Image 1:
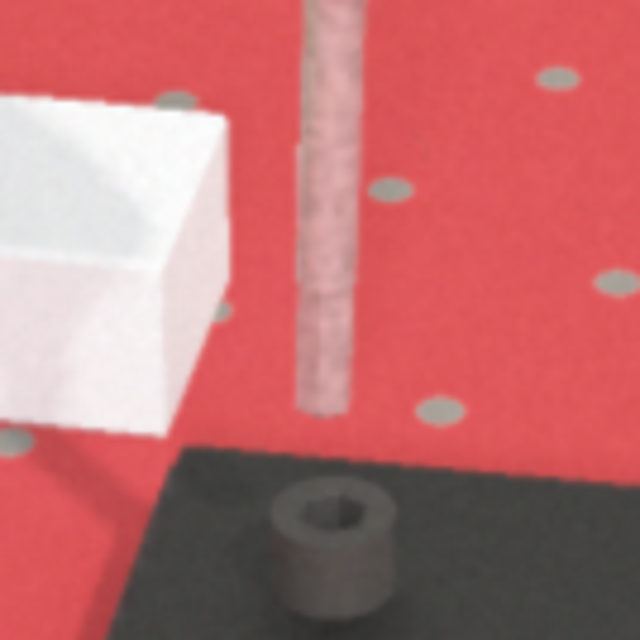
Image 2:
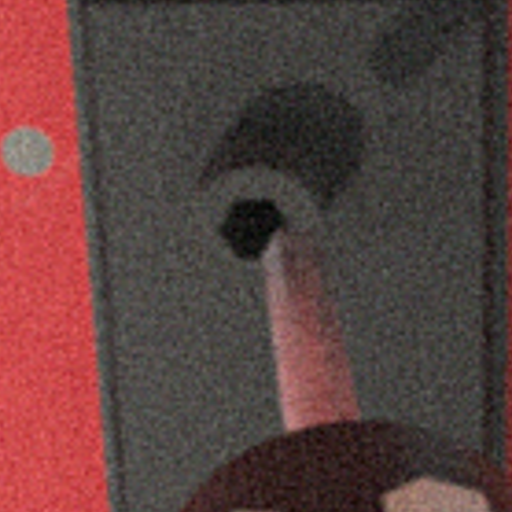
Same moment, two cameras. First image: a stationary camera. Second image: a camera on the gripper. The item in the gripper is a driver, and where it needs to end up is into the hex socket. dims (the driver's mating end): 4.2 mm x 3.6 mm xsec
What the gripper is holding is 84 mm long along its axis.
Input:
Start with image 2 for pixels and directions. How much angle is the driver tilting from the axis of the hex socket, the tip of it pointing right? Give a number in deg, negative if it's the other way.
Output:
-6

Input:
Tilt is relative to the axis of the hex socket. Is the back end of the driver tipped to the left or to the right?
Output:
right

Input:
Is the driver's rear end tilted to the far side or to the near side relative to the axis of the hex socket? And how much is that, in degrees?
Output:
0°

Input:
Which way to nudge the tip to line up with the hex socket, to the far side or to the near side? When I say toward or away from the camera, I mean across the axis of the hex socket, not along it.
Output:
far side

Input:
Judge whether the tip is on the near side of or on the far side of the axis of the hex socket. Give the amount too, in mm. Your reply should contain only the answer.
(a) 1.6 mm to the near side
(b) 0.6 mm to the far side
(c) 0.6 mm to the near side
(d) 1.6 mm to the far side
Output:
a

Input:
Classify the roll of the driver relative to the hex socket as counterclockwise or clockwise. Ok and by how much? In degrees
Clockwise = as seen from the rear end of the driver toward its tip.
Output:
0°

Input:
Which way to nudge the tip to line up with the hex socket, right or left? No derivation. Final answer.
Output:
left

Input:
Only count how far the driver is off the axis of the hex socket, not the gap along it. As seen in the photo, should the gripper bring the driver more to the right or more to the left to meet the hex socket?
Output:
It should bring it more to the left.
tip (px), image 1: (322, 406)
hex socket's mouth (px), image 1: (333, 511)
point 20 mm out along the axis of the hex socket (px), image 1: (330, 270)
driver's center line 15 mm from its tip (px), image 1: (328, 214)
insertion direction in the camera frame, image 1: [-0.02, 0.86, 0.51]
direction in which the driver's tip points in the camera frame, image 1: [-0.05, 0.91, 0.42]
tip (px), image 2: (294, 254)
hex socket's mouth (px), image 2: (255, 229)
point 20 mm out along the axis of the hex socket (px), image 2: (239, 363)
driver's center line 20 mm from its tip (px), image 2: (319, 402)
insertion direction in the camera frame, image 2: [-0.01, -0.44, 0.90]
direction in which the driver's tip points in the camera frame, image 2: [-0.11, -0.45, 0.88]
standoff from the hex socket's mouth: 6.9 mm
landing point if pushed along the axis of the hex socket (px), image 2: (297, 212)
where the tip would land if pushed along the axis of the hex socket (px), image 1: (323, 487)
